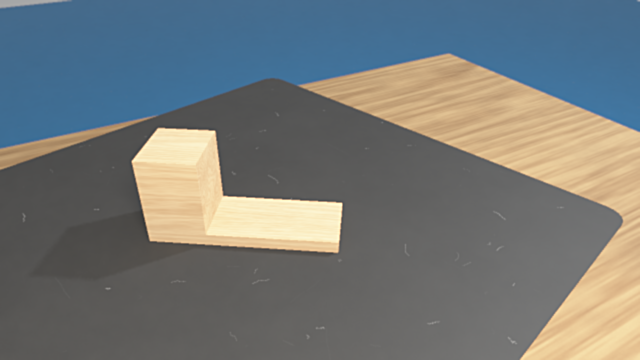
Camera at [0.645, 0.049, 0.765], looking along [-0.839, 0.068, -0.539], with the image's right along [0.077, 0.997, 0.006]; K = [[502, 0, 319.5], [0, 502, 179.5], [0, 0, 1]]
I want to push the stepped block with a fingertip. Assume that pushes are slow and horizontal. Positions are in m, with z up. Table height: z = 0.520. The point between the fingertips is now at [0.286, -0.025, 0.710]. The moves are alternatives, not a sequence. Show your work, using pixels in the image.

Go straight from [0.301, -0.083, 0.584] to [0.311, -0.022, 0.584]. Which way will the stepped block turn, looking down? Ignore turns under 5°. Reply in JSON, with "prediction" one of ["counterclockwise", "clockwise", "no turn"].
Center of mass: [204, 194]
Path: [108, 141] to [188, 145]
Looking along the push, its line passes 0.010 m left of the center of mass.
Pushing on the left turns it clockwise.
Answer: {"prediction": "clockwise"}

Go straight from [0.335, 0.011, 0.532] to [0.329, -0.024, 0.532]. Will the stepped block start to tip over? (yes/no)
Center of mass: [204, 194]
Path: [237, 219] to [191, 216]
The push is 0.012 m up, and the edge of the base is 0.039 m past the center of mass.
Tipping takes table friction over about 3.2, and most tables have less.
Answer: no
